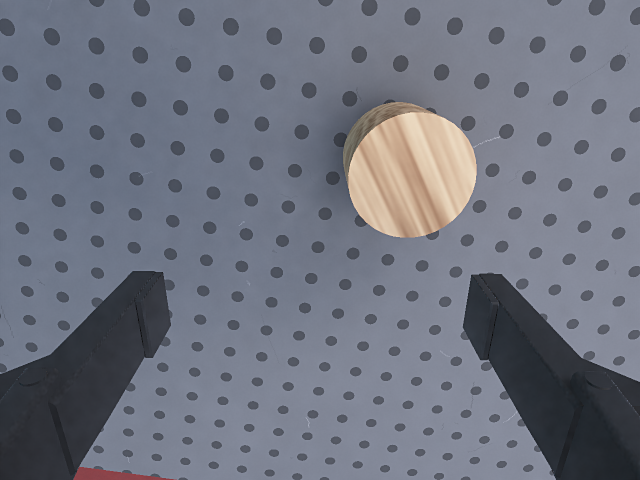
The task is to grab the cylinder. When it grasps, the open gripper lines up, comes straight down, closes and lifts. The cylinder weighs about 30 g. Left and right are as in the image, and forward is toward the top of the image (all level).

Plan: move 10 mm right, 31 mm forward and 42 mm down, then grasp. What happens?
It's held firmly, and lifts cleanly.

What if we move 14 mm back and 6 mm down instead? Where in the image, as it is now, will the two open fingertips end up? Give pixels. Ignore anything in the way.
(179, 325) and (455, 327)

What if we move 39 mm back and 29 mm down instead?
(203, 344) and (430, 346)
